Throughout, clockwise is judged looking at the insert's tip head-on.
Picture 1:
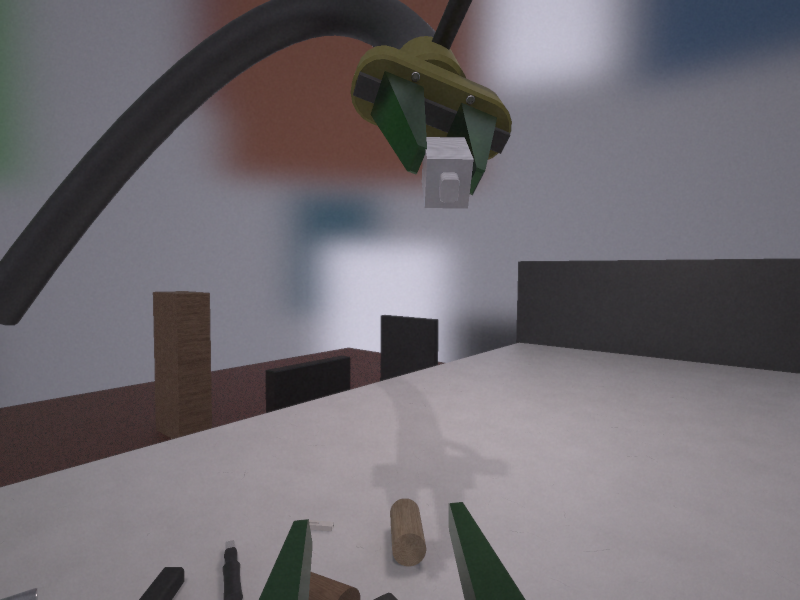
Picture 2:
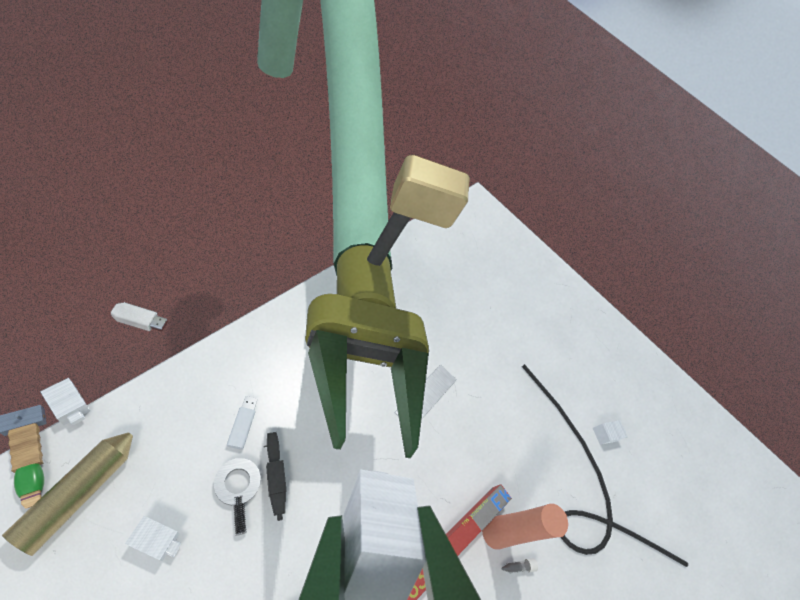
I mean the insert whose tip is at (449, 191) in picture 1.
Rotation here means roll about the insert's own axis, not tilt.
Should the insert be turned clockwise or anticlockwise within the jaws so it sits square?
clockwise

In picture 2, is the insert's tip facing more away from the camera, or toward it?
away
